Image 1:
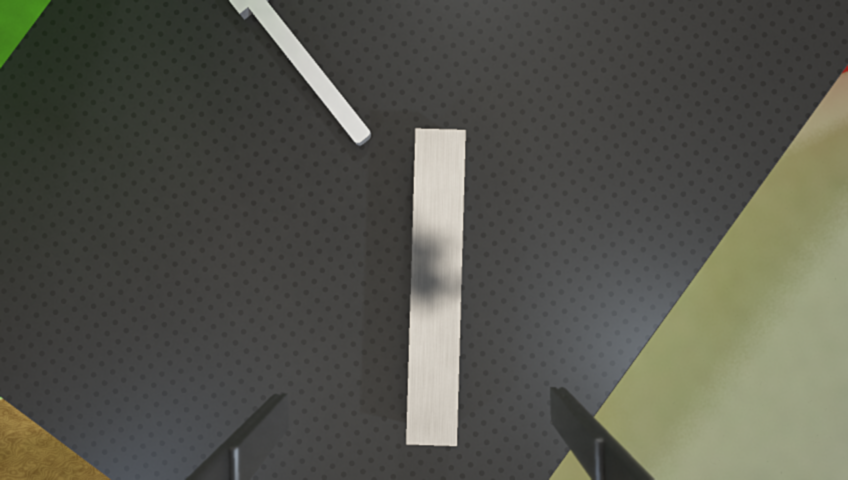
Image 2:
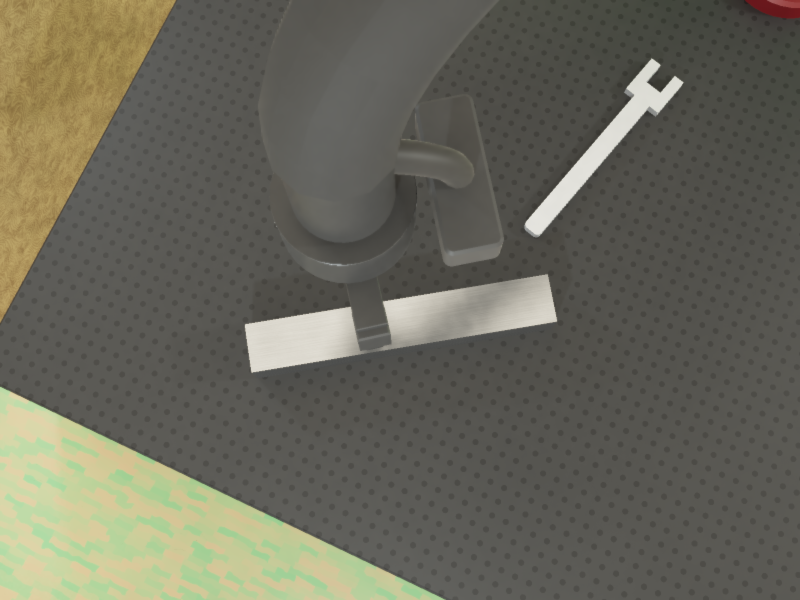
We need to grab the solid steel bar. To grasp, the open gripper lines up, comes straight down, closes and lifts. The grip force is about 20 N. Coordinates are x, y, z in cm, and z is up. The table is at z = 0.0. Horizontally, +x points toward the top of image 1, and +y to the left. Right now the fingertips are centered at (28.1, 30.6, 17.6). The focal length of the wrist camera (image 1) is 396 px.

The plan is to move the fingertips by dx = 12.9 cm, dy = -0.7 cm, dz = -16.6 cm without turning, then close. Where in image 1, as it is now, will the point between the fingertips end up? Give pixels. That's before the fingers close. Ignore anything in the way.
(432, 138)

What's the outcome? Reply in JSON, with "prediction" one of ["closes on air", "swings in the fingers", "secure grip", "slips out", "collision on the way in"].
{"prediction": "swings in the fingers"}

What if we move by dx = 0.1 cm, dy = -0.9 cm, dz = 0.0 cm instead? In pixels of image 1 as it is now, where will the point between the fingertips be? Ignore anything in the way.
(449, 405)

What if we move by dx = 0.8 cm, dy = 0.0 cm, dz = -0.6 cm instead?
(419, 375)

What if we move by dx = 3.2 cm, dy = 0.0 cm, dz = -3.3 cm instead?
(420, 291)
